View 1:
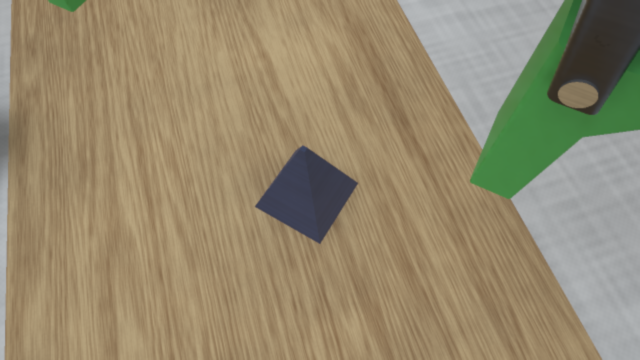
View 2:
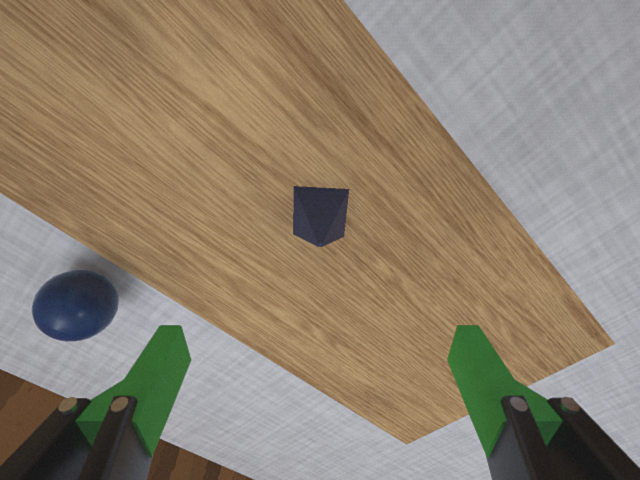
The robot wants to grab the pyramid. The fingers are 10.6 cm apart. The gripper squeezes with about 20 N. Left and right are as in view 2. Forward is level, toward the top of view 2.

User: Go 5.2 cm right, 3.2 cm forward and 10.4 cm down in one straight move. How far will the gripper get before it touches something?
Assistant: About 9.8 cm
